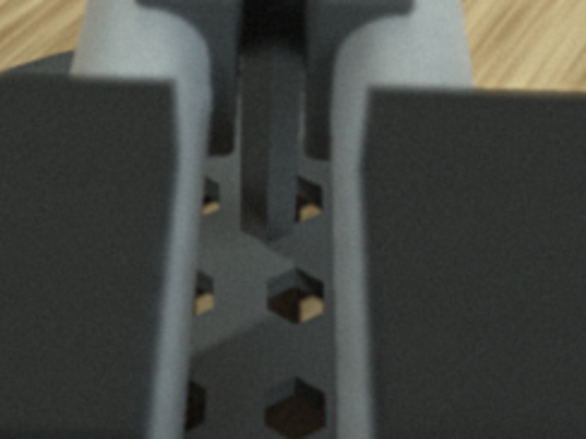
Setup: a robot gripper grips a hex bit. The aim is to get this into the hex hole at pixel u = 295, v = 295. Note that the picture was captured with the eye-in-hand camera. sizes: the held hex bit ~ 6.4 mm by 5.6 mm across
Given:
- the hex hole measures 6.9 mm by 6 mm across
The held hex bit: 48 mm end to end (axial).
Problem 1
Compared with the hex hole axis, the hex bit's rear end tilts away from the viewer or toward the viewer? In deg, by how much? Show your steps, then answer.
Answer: If it were straight, the hex bit would be seen about 35° from end-on
It's seen about 37° from end-on
Its rear end leans 37 - 35 = 2° away from the viewer, so its tip points toward the viewer
So: away, 2 degrees
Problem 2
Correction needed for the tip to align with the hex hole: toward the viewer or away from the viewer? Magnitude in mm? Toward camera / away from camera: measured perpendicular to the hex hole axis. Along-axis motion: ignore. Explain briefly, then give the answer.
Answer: Tip at [267, 221], hex hole at [295, 295]
Gap along the axis ≈ 4.2 mm
Pushed straight in, it lands at [266, 244]
Its miss has a component of 49.7 px away from the viewer
Scale that way ≈ 8.12 px/mm
Offset = 49.7 / 8.12 = 6.1 mm
So: toward, 6.1 mm
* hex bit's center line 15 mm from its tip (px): [270, 126]
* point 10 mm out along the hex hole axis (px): [298, 239]
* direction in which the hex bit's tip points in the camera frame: [0.00, 0.73, 0.68]
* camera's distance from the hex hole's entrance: 11.9 cm
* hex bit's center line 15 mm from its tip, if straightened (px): [268, 129]
